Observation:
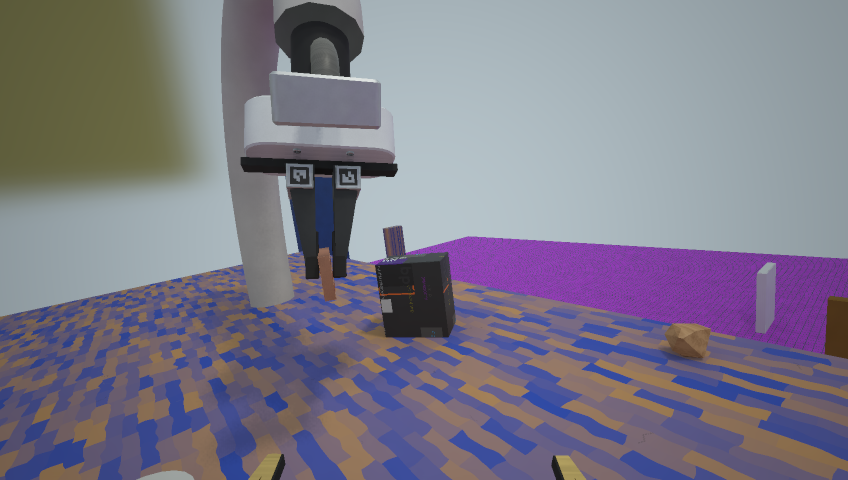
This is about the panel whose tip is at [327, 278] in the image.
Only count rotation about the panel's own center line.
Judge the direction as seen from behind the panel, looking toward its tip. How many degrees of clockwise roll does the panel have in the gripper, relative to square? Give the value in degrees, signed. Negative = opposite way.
8

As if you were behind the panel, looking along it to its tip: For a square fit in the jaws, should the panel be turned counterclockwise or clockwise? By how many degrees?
Counterclockwise, 8°
